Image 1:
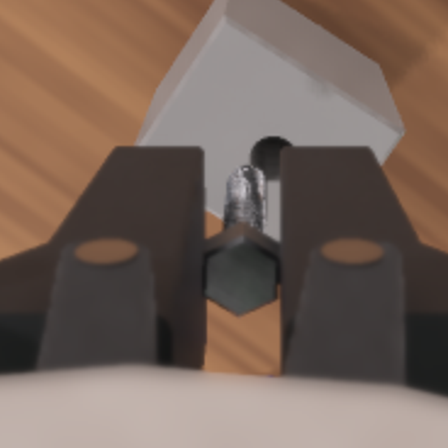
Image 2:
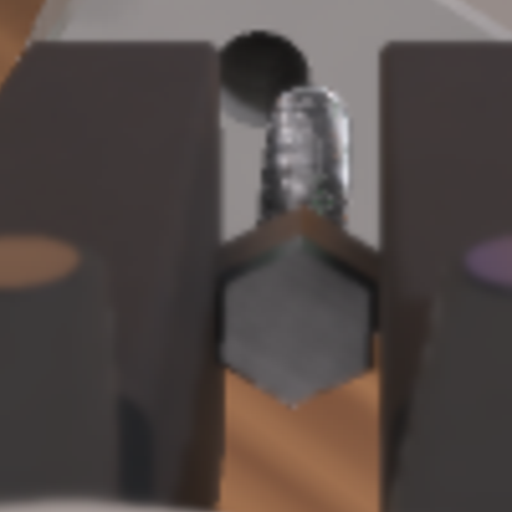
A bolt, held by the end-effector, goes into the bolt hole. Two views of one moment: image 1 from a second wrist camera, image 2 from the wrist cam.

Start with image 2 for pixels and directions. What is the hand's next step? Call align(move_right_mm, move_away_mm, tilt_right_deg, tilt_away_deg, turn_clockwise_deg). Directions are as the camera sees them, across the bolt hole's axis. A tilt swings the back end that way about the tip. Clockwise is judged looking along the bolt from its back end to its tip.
align(-3.2, 0.5, 0, 0, 0)
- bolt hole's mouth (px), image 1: [273, 159]
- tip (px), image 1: [247, 182]
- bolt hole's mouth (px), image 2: [260, 79]
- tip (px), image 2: [309, 123]
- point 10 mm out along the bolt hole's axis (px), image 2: [253, 131]
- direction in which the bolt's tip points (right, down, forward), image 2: [0.00, -0.24, 0.97]
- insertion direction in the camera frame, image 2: [0.00, -0.24, 0.97]
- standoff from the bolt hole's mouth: 0.92 cm
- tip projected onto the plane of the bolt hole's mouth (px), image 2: [312, 76]
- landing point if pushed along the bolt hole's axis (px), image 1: [248, 160]
